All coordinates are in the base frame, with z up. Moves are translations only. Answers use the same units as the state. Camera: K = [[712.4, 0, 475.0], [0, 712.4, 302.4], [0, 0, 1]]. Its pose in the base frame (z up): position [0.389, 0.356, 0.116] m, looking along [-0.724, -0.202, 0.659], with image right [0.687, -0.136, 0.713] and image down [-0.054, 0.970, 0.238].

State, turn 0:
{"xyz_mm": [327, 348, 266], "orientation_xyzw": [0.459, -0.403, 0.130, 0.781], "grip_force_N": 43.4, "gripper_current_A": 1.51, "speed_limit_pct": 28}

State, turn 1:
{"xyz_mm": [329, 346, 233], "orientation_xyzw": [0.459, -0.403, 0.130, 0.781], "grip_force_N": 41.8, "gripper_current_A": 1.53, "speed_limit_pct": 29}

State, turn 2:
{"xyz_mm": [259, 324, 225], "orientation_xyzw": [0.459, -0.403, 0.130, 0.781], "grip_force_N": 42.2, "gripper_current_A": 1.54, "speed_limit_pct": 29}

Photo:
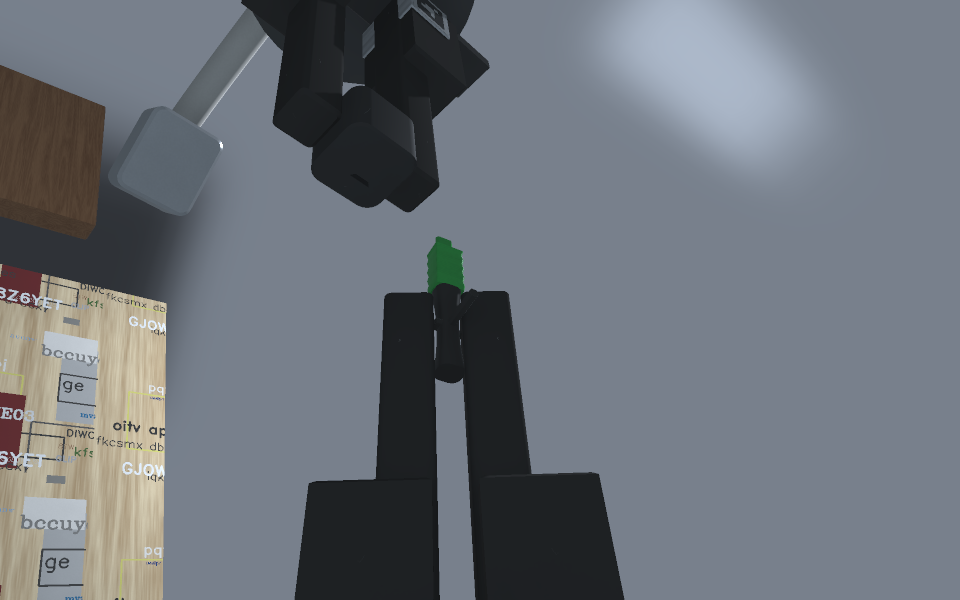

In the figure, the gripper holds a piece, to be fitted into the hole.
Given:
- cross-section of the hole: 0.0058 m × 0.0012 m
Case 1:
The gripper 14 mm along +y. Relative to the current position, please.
[0, 14, 0]
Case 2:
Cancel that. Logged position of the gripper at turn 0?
[327, 348, 266]
